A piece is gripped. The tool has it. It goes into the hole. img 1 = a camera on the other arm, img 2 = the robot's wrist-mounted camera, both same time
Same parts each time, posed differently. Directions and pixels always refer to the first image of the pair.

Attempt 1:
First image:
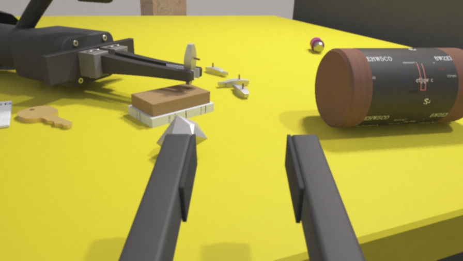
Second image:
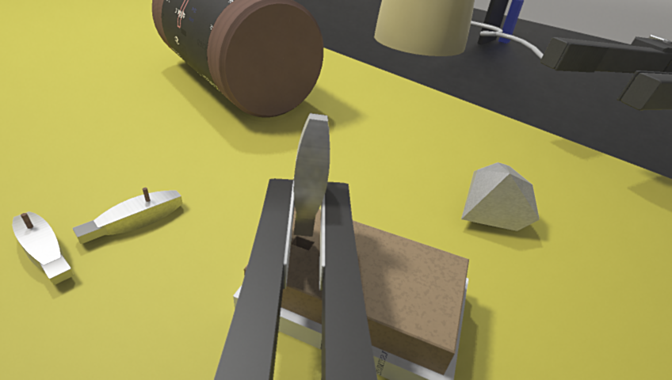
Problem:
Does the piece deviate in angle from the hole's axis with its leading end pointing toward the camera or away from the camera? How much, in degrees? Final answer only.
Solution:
away, 6°
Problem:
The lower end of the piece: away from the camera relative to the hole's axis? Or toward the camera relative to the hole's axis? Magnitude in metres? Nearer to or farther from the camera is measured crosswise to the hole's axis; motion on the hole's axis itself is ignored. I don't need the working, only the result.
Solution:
0.0000 m
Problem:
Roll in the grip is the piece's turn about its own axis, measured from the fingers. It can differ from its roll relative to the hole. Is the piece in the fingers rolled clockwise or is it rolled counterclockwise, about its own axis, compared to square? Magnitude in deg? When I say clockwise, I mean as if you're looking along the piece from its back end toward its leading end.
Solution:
0°
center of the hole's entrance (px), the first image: (189, 88)

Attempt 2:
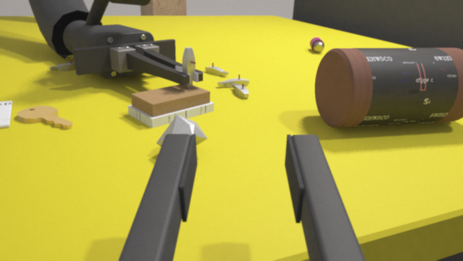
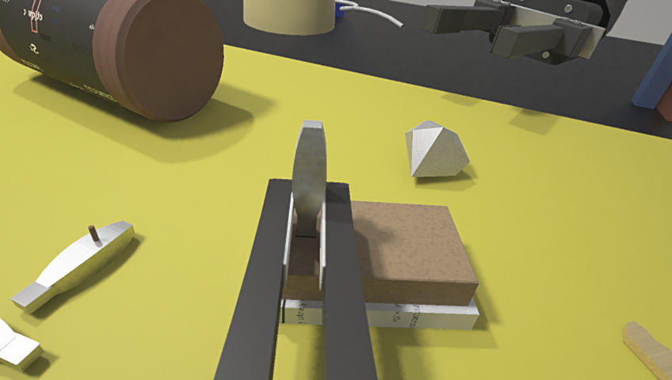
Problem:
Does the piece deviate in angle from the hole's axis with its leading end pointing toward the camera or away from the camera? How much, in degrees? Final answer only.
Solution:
0°
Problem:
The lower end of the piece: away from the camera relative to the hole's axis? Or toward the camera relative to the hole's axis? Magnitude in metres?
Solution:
0.0000 m
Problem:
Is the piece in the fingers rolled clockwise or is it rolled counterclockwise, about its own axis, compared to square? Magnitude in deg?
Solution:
0°
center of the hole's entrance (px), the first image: (189, 88)

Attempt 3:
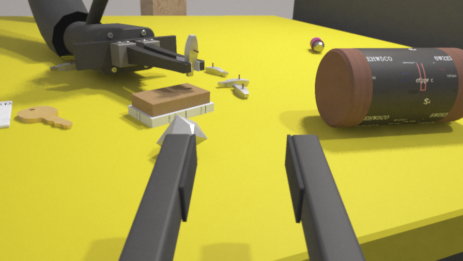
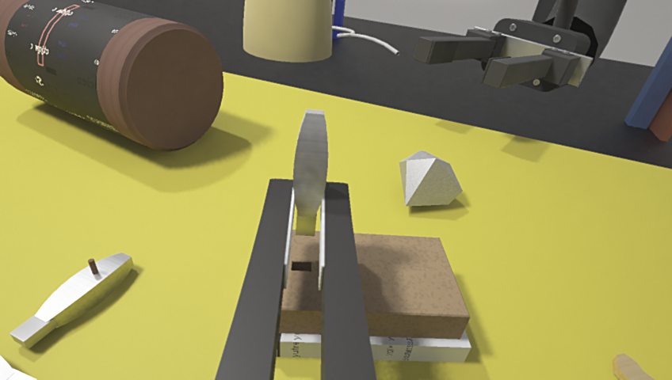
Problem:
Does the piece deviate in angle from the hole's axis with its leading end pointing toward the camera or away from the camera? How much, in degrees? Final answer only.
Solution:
away, 7°
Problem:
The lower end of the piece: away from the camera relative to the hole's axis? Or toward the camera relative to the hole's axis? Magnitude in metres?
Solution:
toward, 0.0014 m
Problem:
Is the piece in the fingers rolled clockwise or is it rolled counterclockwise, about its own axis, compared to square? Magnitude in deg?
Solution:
0°
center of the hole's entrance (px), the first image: (189, 88)

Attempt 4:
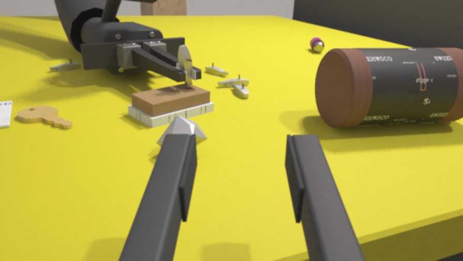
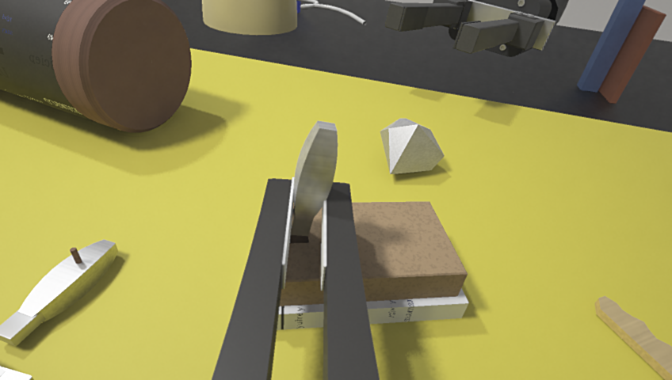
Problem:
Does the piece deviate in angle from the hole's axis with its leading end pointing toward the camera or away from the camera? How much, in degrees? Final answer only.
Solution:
away, 5°
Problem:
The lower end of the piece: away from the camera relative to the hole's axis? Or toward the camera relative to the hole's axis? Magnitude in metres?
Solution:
0.0000 m
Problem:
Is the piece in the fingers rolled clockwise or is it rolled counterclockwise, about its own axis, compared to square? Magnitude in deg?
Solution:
counterclockwise, 8°
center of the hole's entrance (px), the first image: (189, 88)
